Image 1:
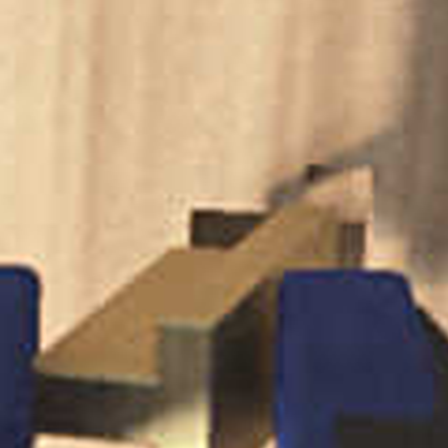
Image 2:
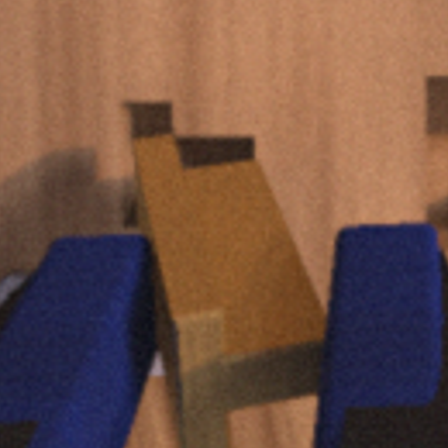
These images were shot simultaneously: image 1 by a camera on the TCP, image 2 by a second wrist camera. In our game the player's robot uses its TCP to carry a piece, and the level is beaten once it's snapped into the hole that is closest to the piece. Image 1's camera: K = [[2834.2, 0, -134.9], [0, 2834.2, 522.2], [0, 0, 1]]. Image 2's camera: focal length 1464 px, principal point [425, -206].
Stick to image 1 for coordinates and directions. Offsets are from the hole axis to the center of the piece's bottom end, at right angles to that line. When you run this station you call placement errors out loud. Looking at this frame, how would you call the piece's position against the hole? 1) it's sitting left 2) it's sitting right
1

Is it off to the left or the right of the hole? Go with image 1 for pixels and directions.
left

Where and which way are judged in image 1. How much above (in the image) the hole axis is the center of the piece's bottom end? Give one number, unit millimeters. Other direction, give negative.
-0.4

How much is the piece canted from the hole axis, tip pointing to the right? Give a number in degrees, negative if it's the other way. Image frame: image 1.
15

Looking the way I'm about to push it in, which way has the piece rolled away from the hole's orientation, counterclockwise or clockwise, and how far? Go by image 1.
Counterclockwise, 2°.

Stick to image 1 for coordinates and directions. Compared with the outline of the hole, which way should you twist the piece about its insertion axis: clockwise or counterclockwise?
Twist it clockwise.
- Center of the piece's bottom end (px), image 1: [253, 280]
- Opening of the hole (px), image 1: [279, 253]
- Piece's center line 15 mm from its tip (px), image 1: [189, 341]
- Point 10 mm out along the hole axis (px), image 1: [285, 293]
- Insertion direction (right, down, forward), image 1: [0.10, -0.32, 0.94]
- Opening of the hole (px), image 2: [187, 165]
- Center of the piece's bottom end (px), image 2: [198, 188]
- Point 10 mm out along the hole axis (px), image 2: [168, 217]
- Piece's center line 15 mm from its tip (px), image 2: [225, 273]
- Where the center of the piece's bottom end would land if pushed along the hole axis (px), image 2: [207, 160]
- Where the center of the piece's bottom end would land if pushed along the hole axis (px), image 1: [251, 259]

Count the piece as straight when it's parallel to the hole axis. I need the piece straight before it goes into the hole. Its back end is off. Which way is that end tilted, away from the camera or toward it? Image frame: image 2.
Toward the camera.

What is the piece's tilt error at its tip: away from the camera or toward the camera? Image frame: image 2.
The tip is off by 5° away from the camera.

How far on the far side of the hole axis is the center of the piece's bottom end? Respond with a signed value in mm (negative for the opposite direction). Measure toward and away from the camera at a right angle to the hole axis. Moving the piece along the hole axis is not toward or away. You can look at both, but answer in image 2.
-1.0

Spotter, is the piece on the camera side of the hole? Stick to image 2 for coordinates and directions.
Yes
